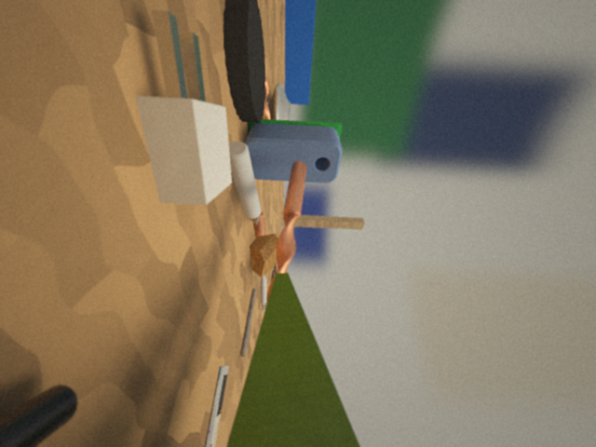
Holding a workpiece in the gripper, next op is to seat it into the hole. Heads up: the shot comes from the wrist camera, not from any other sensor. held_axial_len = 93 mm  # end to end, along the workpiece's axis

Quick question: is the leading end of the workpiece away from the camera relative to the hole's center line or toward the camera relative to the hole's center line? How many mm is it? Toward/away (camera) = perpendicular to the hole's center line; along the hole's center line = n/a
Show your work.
Leading end at (299, 166), hole at (322, 164)
Gap along the axis ≈ 7.6 mm
Pushed straight in, it lands at (299, 160)
Its miss has a component of 5.4 px toward the camera
Scale that way ≈ 1.3 px/mm
Offset = 5.4 / 1.3 = 4.2 mm
Answer: 4.2 mm toward
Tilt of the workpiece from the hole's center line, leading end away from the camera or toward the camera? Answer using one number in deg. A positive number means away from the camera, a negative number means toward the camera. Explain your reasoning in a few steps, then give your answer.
Leading end at (299, 166)
50 mm back along its center line: (289, 228)
If it were straight, that would be at (297, 218)
The difference has a component of 11.2 px away from the camera
At about 1.38 px/mm, that's 11.2 / 1.38 = 8.1 mm
Its rear end leans asin(8.1 / 50) = 9° that way, so its leading end points toward the camera
Answer: -9
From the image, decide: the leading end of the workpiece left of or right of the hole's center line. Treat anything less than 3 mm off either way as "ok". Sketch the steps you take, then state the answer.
Leading end at (299, 166), hole at (322, 164)
Gap along the axis ≈ 7.6 mm
Pushed straight in, it lands at (299, 160)
Its miss has a component of 22.4 px left
Scale that way ≈ 1.45 px/mm
Offset = 22.4 / 1.45 = 15.4 mm
Answer: left
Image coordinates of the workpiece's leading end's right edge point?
(305, 166)
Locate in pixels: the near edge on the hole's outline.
(322, 157)
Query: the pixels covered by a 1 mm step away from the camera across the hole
1.3
